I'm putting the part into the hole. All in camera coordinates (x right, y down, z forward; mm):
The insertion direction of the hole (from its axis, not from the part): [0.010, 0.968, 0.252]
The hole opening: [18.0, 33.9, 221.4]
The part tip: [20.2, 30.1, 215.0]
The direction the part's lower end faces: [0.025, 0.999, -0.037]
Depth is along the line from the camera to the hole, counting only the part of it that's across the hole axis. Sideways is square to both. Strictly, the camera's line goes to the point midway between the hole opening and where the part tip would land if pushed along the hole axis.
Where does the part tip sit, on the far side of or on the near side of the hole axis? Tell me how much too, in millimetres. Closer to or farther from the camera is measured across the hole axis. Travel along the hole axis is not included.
near side, 4.9 mm

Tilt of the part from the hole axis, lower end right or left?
right

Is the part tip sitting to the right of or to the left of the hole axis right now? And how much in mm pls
right, 2.7 mm

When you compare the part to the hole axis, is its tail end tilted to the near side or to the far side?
far side
